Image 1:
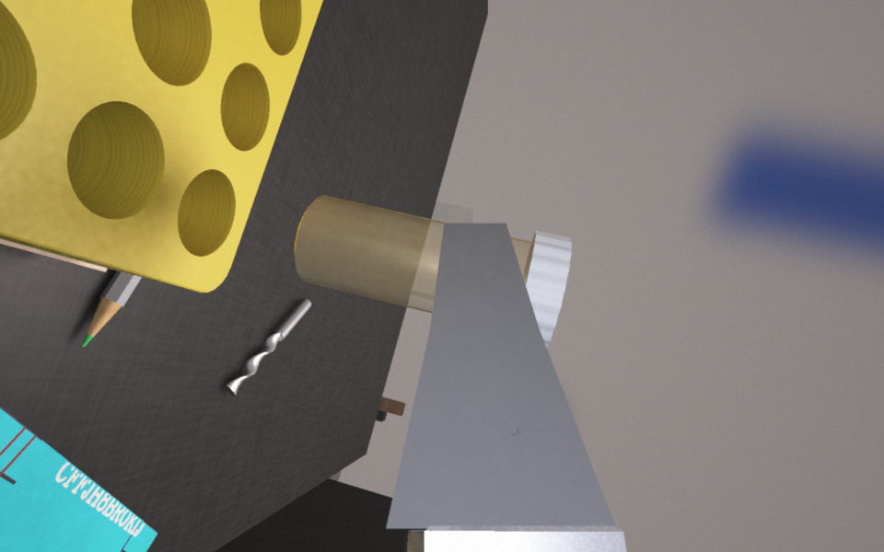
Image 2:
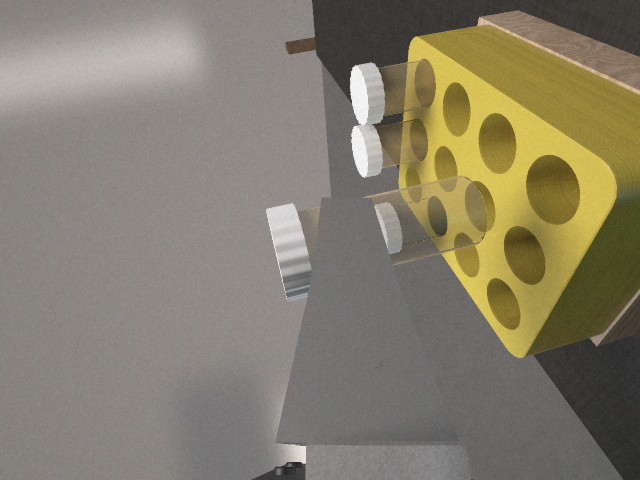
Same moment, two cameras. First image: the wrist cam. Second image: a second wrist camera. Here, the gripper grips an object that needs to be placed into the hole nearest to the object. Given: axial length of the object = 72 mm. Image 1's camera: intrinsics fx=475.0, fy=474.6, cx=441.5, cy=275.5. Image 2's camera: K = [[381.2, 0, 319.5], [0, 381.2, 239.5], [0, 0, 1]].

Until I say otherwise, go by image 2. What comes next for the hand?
It's lined up and straight, so slide it straight in.
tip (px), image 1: (313, 238)
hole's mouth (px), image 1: (209, 213)
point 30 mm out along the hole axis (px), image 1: (300, 235)
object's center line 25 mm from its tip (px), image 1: (394, 257)
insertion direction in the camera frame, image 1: [-0.96, -0.23, 0.13]
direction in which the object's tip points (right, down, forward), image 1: [-0.97, -0.23, 0.12]
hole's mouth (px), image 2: (550, 190)
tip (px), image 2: (468, 210)
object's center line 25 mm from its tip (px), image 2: (404, 225)
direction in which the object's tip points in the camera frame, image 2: [0.97, -0.23, 0.12]
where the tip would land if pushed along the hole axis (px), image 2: (550, 190)
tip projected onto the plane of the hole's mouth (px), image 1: (209, 213)

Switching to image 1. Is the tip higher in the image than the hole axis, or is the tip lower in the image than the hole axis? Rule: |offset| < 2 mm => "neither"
neither
